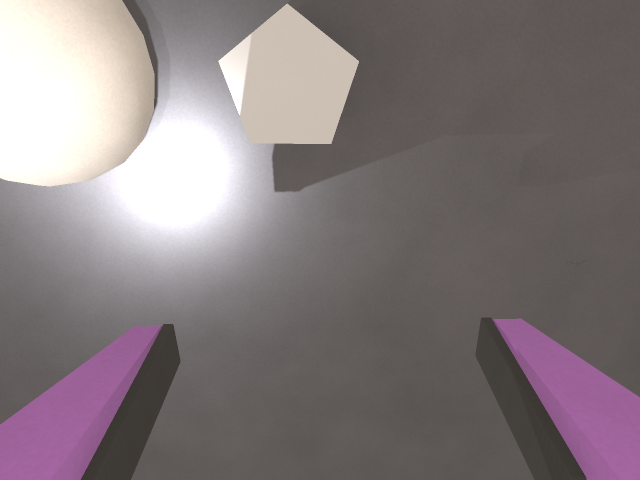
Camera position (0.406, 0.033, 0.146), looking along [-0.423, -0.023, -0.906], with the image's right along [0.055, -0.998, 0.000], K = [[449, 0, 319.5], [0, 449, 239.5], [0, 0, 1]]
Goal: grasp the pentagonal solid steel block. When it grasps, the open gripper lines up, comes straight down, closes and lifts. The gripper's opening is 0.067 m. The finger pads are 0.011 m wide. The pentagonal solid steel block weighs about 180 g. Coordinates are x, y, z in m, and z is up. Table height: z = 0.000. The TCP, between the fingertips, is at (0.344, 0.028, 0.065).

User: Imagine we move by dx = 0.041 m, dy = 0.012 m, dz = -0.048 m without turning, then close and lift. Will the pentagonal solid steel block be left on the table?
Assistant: No.

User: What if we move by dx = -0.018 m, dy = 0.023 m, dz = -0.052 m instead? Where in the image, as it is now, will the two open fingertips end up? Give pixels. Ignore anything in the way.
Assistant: (159, 285) and (353, 280)

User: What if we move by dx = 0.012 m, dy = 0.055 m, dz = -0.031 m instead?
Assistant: (4, 224) and (249, 218)

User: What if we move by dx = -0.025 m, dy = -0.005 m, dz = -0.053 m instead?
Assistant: (239, 306) and (428, 302)

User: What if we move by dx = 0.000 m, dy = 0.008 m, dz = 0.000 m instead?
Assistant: (143, 340) and (443, 334)

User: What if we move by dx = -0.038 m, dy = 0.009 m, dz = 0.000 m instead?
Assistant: (154, 460) and (412, 455)
